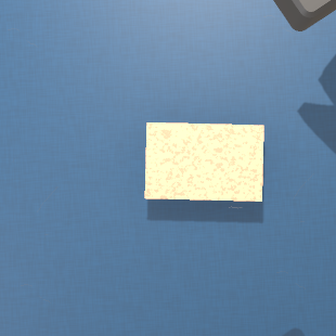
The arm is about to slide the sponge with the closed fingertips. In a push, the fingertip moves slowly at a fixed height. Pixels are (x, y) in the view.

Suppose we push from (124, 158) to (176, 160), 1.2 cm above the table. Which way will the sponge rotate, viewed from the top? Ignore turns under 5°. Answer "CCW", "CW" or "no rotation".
no rotation
